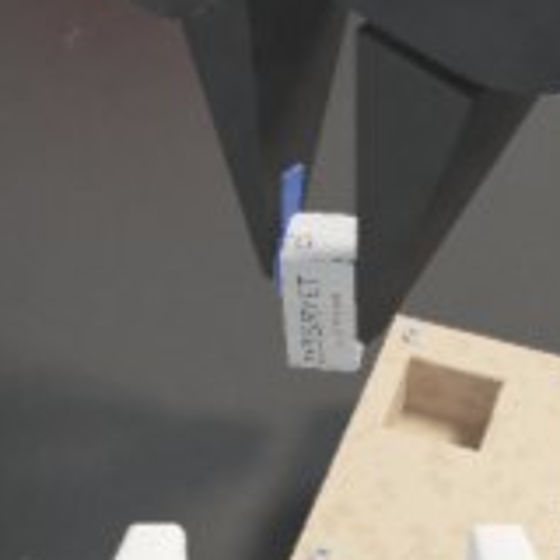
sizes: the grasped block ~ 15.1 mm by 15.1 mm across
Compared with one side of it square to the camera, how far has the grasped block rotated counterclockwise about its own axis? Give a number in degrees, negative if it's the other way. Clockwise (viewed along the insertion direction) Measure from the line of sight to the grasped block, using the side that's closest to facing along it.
-12

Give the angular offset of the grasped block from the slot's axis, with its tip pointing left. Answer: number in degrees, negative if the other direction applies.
-5

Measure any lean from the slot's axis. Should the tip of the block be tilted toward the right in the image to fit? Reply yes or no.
no

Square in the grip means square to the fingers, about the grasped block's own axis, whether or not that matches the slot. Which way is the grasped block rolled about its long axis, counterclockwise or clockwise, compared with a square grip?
Counterclockwise

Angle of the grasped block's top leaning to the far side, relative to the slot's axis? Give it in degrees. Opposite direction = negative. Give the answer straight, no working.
2

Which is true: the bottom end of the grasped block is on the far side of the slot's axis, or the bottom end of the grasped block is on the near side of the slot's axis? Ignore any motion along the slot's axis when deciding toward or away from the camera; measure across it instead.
Far side

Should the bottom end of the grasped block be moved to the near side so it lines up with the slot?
Yes

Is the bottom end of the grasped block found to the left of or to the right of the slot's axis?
Left

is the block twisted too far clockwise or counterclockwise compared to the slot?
counterclockwise

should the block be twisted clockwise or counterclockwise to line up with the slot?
clockwise

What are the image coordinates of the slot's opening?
[443, 401]

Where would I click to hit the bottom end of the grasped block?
[328, 345]

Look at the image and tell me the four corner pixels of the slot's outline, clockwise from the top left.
[409, 355], [503, 379], [479, 450], [381, 423]

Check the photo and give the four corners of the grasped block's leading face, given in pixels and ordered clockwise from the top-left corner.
[301, 319], [367, 325], [356, 371], [289, 365]

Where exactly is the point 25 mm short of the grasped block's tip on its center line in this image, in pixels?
[323, 255]

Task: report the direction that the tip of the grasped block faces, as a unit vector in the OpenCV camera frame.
[0.05, 0.61, 0.79]

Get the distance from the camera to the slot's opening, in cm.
29.4 cm

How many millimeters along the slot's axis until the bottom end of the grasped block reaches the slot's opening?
1.6 mm

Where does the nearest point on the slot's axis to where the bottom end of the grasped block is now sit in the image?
[444, 396]
